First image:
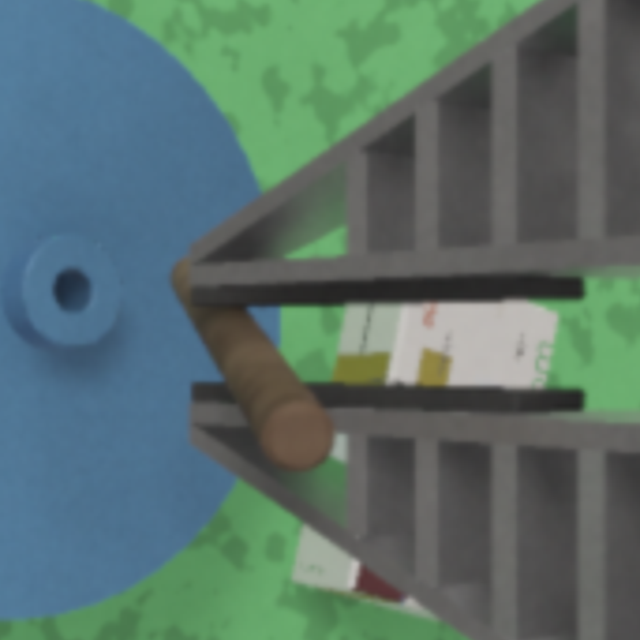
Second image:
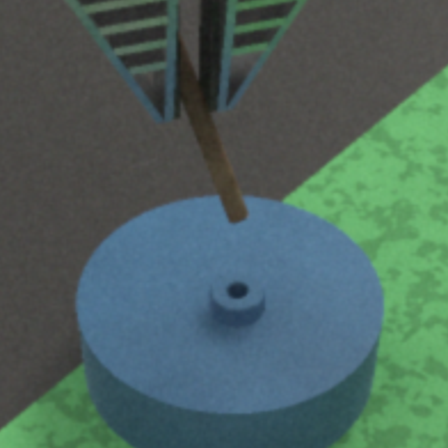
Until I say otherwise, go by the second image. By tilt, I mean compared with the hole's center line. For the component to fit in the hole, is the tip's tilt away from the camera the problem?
No
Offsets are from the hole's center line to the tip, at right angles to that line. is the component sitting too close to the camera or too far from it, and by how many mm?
too close to the camera, 0.8 mm
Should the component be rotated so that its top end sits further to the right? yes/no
yes
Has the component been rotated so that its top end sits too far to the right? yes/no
no
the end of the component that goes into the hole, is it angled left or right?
right
